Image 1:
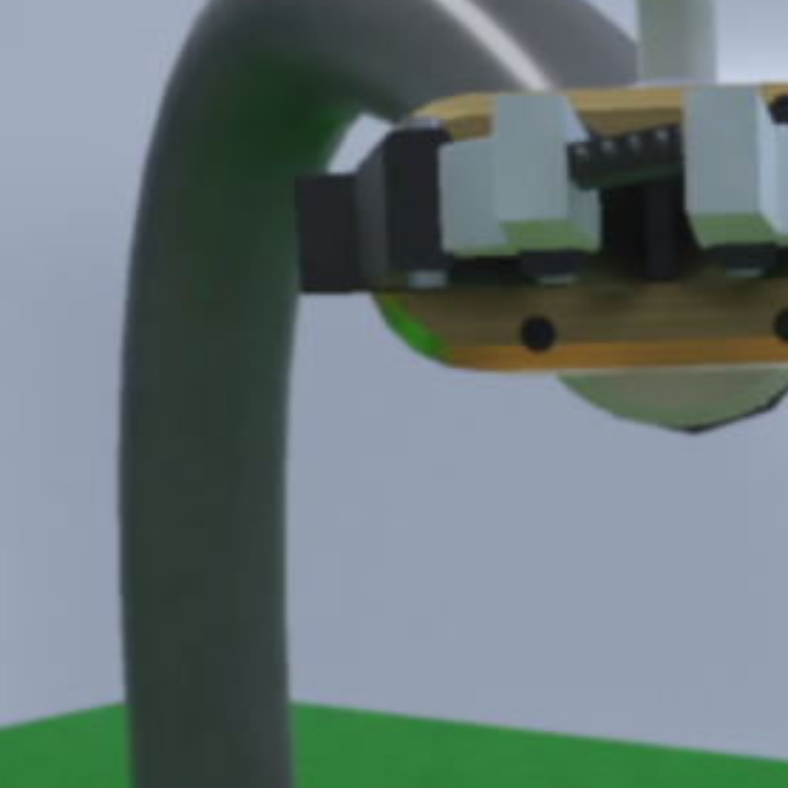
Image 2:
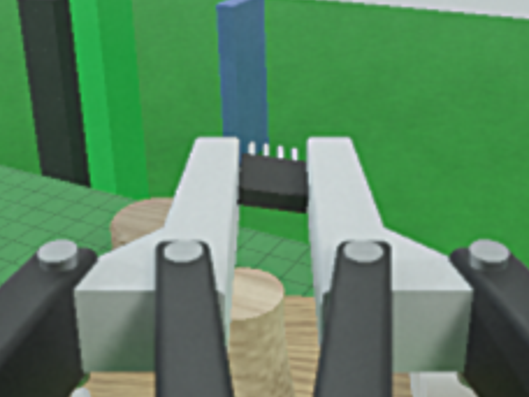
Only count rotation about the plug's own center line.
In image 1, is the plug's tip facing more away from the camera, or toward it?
Toward

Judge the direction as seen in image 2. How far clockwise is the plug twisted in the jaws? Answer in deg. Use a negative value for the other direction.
8.7

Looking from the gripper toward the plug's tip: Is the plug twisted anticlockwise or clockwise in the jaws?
Clockwise
